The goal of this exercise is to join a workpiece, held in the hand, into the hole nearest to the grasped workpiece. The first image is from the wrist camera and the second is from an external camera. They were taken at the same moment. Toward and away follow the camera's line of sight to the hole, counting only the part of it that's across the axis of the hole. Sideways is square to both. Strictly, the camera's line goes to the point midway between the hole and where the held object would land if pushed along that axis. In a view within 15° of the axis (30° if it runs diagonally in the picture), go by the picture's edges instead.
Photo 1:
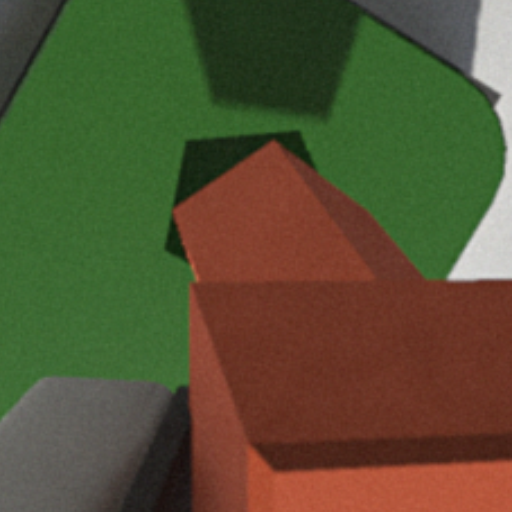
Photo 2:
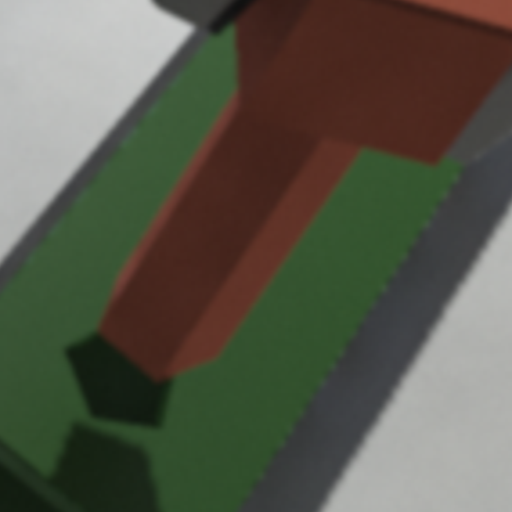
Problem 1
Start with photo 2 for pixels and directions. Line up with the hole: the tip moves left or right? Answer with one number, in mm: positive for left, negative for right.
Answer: -1.2
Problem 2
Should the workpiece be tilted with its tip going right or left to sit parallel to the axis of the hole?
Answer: left
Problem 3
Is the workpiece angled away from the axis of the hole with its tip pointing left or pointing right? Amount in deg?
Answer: 6 deg right
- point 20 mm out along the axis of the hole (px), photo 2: [182, 310]
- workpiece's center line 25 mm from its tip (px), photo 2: [223, 225]
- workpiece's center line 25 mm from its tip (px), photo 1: [316, 318]
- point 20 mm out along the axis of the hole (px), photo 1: [265, 247]
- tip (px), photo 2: [156, 327]
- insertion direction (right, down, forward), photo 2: [-0.44, 0.53, 0.72]
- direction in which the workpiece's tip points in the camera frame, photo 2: [-0.37, 0.61, 0.70]
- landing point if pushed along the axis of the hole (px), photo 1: [262, 217]
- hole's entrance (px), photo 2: [122, 376]
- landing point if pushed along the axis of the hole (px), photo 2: [116, 371]
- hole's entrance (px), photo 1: [252, 212]
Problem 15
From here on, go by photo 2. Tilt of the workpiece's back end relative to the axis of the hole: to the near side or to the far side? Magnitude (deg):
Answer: 1 deg to the far side
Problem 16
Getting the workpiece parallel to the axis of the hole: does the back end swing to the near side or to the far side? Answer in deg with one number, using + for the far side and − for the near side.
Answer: -1
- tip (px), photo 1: [271, 241]
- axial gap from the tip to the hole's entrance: 13.7 mm
